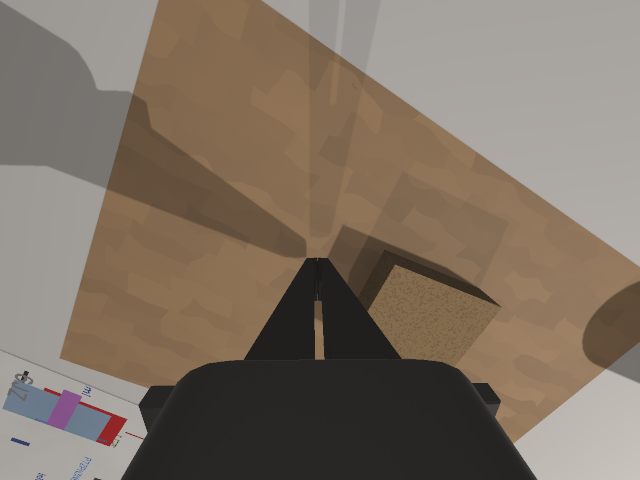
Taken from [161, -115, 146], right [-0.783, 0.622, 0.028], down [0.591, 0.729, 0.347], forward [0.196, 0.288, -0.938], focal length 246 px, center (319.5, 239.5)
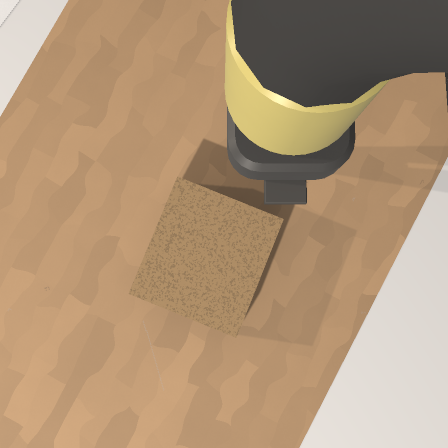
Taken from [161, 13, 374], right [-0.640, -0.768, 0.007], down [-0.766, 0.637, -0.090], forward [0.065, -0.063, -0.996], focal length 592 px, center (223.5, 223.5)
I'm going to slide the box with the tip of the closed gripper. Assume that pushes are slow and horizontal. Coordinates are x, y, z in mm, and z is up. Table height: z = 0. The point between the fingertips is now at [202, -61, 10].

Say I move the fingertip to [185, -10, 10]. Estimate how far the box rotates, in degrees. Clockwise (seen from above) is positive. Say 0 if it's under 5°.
0

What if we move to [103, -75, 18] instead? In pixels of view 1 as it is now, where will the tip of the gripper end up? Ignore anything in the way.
[456, 139]

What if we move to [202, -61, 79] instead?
[320, 354]

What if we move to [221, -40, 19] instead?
[314, 313]
